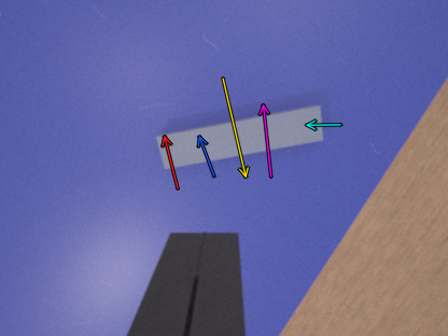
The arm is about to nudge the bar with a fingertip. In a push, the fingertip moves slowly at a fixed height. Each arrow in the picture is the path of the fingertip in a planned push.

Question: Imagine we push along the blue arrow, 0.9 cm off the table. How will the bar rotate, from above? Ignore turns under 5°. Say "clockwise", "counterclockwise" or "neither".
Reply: clockwise
